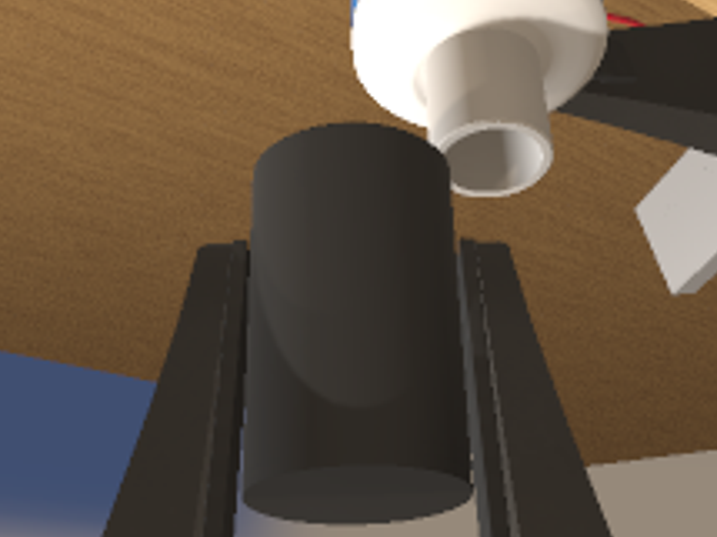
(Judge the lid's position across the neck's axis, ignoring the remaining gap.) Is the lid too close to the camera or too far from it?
Too close
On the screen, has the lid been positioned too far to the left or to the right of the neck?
It has been positioned too far to the left.
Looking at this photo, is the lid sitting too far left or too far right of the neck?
It's sitting too far left.
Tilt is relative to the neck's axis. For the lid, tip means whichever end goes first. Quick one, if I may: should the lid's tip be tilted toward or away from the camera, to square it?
Away
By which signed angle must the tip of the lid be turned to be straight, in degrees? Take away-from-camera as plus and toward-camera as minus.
+7°
